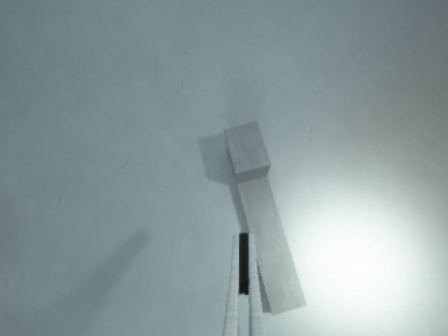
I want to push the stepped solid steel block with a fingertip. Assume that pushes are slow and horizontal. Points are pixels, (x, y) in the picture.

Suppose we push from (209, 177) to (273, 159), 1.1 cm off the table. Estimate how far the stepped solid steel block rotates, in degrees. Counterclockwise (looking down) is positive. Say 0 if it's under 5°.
-30
